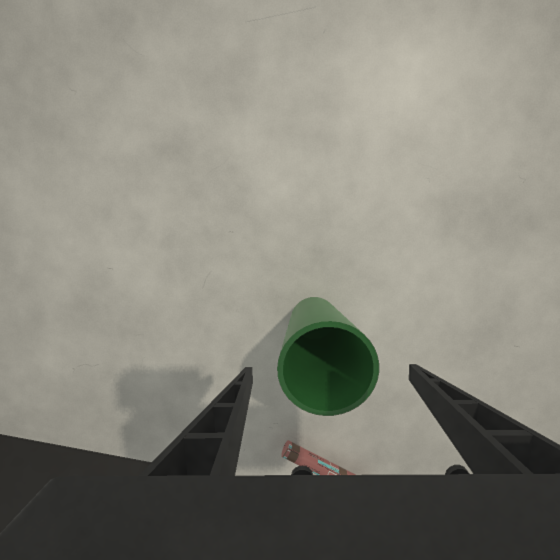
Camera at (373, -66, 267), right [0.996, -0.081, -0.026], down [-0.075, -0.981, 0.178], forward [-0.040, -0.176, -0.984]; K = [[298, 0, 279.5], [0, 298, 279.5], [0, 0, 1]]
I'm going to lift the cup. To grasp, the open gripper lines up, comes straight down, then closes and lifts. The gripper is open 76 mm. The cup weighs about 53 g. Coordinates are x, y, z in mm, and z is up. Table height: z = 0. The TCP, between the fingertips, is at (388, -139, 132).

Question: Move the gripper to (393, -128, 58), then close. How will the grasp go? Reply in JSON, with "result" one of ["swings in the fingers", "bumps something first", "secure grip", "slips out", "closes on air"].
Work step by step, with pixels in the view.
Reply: Open fingertips: (269, 311) and (375, 309)
Their height above the table: 58 mm
Way in: clear.
The fingers overlap it by 41 mm from their tips.
They meet a corner or a slope.
That's too steep for friction to hold.
Answer: {"result": "slips out"}
